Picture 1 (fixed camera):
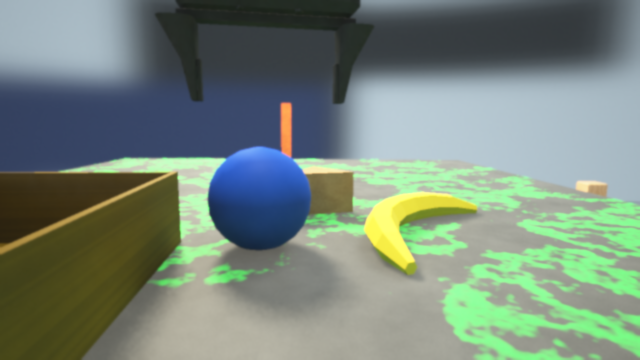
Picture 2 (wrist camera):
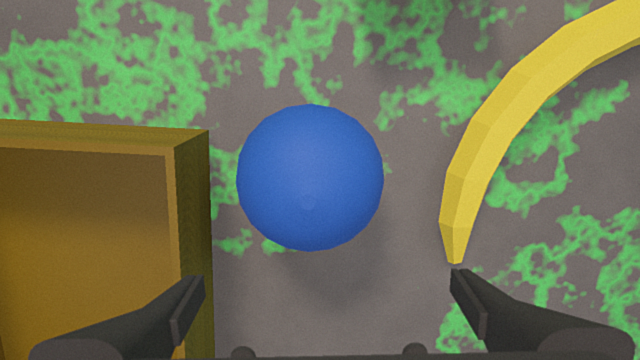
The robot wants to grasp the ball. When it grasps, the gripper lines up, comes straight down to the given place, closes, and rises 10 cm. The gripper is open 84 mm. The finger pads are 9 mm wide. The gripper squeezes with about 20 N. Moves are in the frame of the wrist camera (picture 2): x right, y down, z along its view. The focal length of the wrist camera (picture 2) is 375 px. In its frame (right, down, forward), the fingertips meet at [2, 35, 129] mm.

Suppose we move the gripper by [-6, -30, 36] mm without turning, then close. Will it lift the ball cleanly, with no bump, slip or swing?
No
